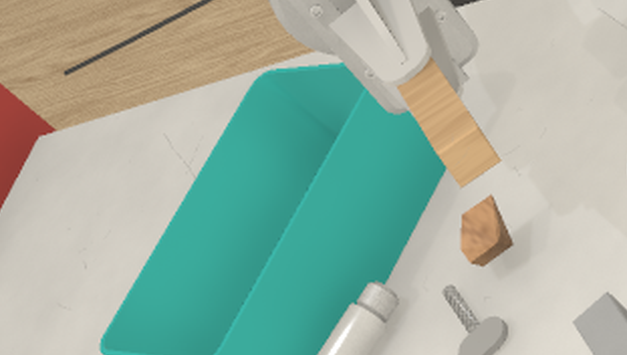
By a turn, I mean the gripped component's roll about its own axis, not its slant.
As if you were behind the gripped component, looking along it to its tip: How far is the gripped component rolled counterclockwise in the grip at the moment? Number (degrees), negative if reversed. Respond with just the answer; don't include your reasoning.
6

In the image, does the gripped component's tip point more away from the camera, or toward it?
toward
